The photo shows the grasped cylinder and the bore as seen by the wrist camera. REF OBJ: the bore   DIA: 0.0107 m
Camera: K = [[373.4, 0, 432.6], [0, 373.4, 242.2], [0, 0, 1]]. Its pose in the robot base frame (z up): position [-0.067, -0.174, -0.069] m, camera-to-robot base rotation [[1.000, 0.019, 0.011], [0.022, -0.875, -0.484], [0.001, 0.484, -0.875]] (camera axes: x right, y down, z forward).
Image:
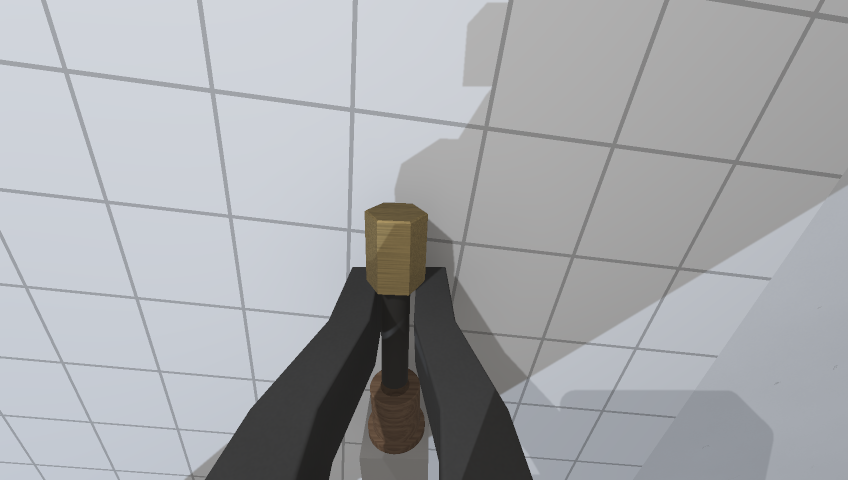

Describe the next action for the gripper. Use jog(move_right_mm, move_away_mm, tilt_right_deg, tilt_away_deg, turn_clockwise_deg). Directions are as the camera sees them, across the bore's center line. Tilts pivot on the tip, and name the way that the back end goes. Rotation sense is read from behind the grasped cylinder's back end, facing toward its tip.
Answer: jog(0.0, 0.0, -2, -4, 0)
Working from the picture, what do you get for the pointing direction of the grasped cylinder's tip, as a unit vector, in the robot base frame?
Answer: [-0.03, -1.00, 0.07]
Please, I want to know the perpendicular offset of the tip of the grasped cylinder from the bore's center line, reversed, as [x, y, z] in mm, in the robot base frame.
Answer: [0.0, 0.0, 0.0]
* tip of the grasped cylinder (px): (394, 379)
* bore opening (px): (395, 384)
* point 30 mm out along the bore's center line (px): (392, 321)
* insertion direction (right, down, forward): [-0.02, 0.88, 0.48]
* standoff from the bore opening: 3 mm
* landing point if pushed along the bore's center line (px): (395, 384)
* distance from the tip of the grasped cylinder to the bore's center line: 0 mm
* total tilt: 4°
